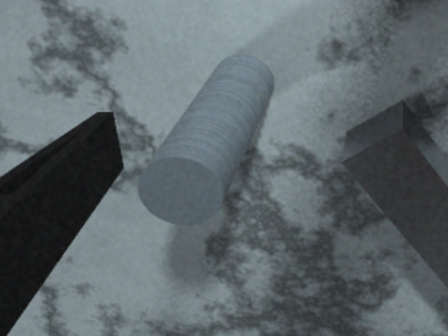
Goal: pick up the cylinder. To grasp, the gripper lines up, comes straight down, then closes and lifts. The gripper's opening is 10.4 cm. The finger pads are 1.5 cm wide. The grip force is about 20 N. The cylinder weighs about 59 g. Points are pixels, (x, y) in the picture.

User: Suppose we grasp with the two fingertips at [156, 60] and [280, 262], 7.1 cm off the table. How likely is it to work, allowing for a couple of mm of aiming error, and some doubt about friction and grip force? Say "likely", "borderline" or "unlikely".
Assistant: borderline
